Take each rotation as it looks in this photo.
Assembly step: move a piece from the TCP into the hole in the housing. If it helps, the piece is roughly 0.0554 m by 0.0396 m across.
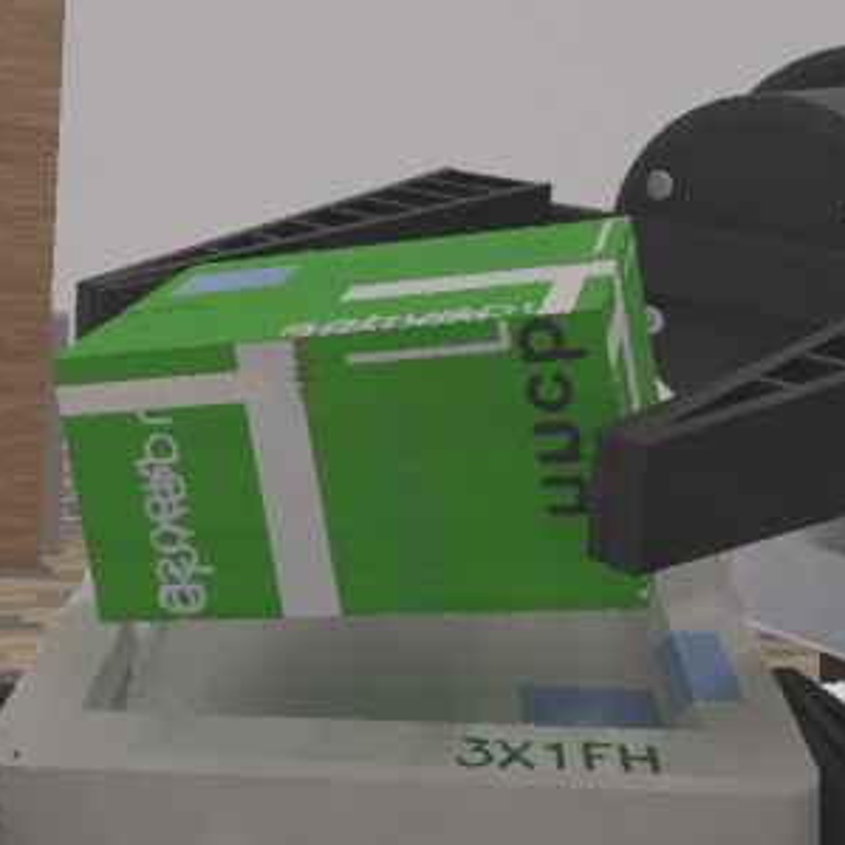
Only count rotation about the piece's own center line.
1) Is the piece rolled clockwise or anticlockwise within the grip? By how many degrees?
anticlockwise, 25°
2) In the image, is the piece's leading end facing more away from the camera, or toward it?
away
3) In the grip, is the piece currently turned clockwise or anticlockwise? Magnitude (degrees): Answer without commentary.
anticlockwise, 25°
